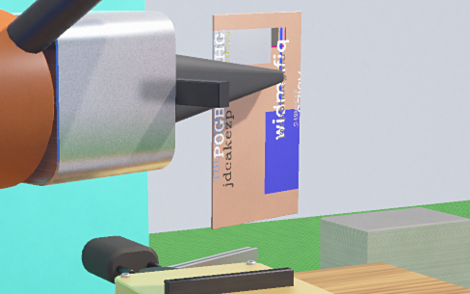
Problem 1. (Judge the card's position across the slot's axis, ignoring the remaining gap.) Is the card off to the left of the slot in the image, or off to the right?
It's off to the right.

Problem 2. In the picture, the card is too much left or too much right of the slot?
Too much right
